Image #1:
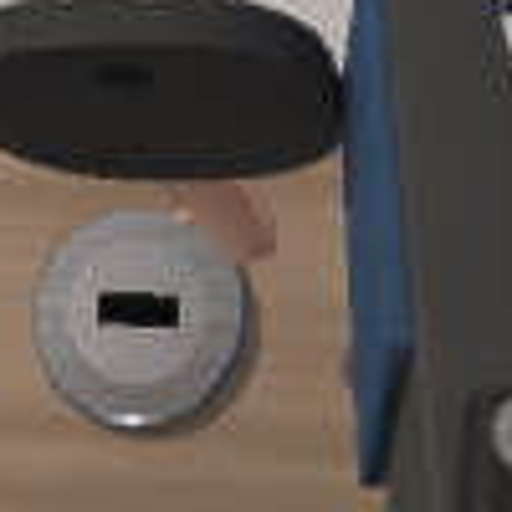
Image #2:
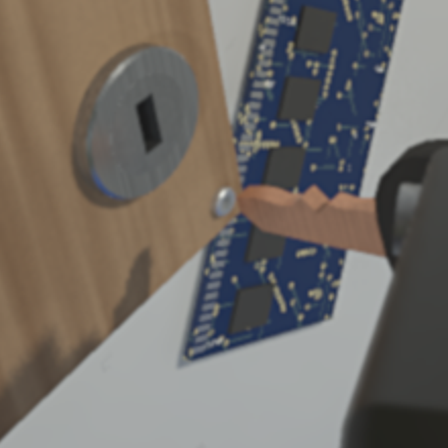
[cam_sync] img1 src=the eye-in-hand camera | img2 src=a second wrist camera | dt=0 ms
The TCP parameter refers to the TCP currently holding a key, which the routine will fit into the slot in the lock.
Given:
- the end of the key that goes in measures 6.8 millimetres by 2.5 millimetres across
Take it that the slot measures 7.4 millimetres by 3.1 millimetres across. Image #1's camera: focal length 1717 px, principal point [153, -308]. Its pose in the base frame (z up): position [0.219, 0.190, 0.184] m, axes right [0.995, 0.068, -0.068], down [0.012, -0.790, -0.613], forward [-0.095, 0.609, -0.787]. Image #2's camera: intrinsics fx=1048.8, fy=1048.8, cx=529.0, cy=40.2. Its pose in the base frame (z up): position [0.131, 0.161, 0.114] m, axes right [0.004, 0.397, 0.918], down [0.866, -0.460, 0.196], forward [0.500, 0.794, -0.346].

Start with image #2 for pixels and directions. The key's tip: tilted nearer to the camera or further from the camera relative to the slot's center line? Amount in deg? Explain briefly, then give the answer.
If it were straight, the key would be seen about 57° from end-on
It's seen about 49° from end-on
Its tail end leans 57 - 49 = 8° nearer to the camera, so its tip points further from the camera
Final answer: further, 8 degrees
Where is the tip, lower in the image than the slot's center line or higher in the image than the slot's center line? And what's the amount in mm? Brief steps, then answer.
Tip at [244, 198], slot at [148, 124]
Gap along the axis ≈ 11.1 mm
Pushed straight in, it lands at [173, 177]
Its miss has a component of 44.4 px toward the bottom of the picture
Scale that way ≈ 8.11 px/mm
Offset = 44.4 / 8.11 = 5.5 mm
Final answer: lower, 5.5 mm
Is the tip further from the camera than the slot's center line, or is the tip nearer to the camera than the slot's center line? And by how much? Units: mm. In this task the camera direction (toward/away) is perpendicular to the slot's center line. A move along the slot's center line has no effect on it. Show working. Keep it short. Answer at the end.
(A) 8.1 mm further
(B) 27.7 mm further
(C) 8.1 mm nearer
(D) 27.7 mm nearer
Image #2: tip at [244, 198], slot at [148, 124]
Image #1: tip at [242, 247], slot at [138, 309]
Let g be the gap along the axis, d the offset away from image #2's camera, and s the offset downward in image #2
s ≈ 5.5 mm
In image #2 it looks 13.7 mm out along the axis: 0.78 g + 0.62 d - 0.02 s = 13.7
In image #1 it looks 9.8 mm across the axis (right is positive): 0.88 d + 0.48 s = 9.8
Solving: g = 11.2 mm, d = 8.1 mm
Final answer: A
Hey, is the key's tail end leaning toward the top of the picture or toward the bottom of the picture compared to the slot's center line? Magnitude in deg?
up, 4 degrees
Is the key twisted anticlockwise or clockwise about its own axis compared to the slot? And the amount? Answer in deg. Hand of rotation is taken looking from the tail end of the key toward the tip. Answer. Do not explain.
0 degrees
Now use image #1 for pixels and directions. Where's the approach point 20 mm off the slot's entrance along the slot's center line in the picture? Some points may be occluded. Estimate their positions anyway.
[119, 227]
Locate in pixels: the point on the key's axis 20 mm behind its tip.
[194, 167]
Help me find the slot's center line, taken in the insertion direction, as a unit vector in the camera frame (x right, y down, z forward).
[0.07, 0.61, 0.79]
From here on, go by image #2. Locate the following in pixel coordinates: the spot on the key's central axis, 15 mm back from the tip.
[339, 218]
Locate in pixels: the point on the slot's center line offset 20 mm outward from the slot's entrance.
[285, 162]
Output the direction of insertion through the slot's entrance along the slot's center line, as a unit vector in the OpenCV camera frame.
[-0.92, -0.20, 0.35]
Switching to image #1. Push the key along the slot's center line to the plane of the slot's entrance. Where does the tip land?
[246, 292]
